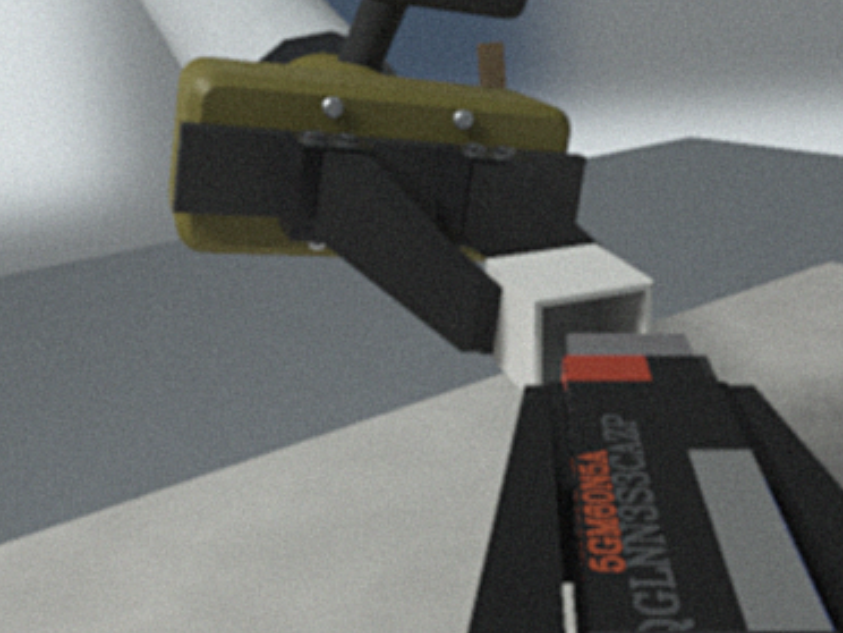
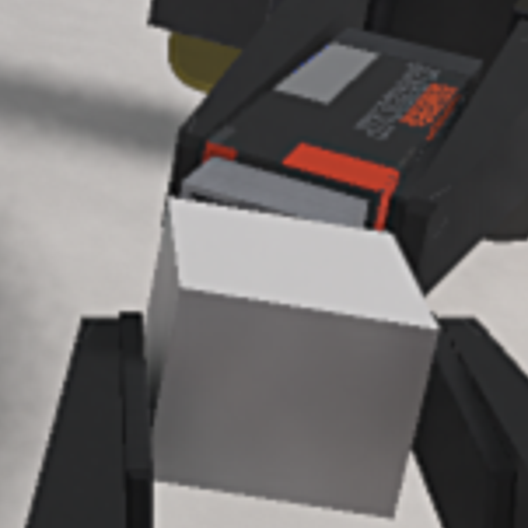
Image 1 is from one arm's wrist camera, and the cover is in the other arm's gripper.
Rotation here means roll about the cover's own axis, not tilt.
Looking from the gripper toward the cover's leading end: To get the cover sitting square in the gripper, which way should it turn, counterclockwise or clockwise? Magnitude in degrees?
10° counterclockwise
